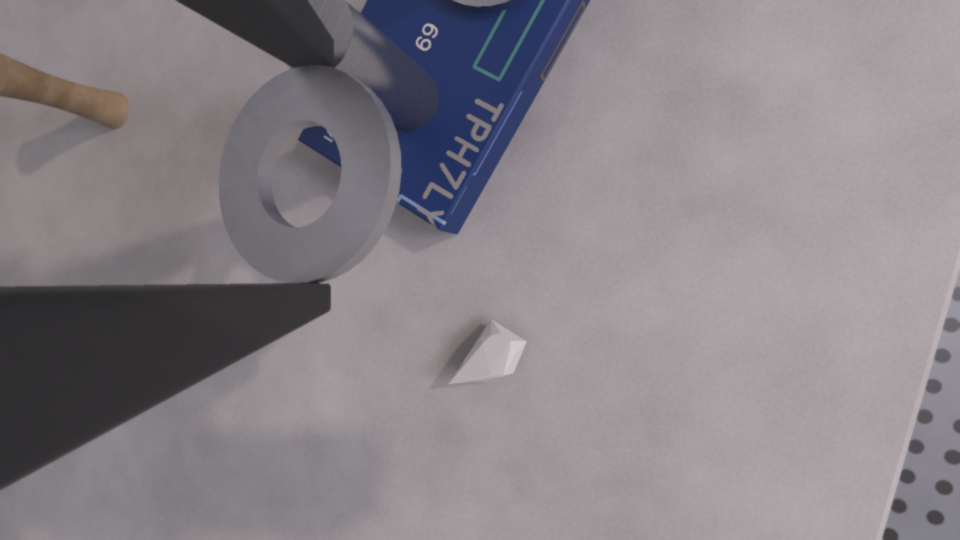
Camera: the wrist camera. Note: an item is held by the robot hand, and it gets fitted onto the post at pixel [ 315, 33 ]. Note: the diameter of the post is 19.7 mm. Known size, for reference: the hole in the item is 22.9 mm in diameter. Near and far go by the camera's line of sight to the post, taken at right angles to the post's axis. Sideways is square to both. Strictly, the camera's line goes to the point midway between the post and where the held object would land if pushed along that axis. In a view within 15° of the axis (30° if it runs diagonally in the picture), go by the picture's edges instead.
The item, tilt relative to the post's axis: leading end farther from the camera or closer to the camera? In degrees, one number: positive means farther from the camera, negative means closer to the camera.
-5
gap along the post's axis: 2.3 mm
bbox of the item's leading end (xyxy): [234, 72, 401, 282]
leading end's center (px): [311, 177]
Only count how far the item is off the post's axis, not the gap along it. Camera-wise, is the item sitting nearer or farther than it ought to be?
nearer
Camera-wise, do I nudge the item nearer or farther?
farther
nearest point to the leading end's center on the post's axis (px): [309, 28]
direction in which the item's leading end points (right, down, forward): [0.40, 0.04, 0.92]
